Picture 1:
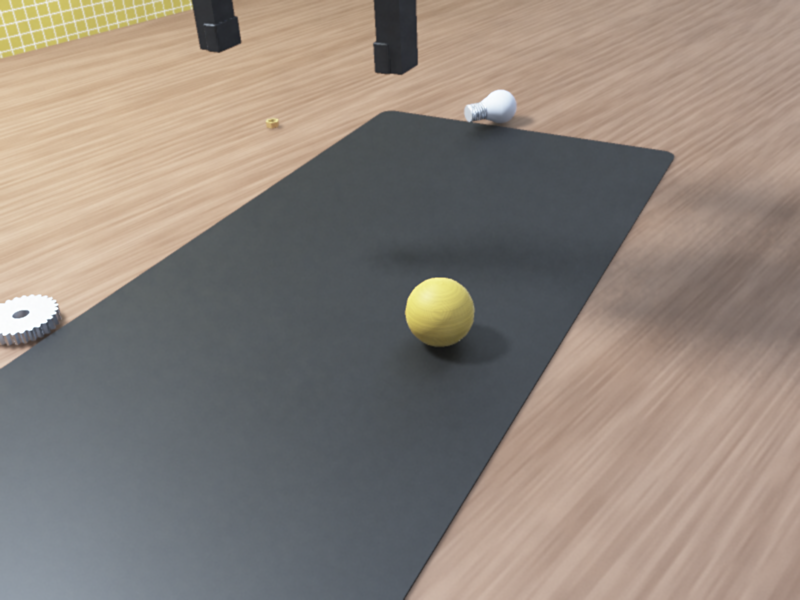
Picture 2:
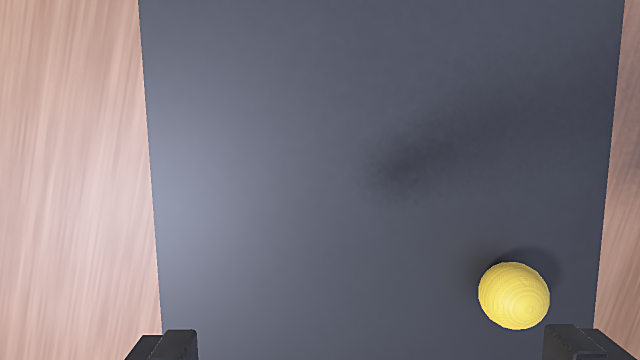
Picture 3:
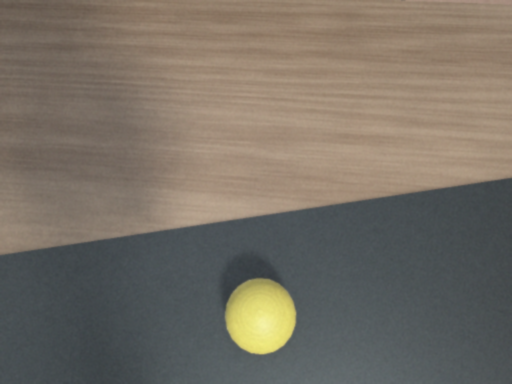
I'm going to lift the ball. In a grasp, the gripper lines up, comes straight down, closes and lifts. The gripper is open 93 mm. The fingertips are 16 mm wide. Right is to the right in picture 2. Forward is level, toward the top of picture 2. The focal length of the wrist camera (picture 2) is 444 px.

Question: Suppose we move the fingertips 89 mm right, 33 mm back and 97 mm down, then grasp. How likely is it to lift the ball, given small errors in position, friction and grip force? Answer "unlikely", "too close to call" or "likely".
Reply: unlikely
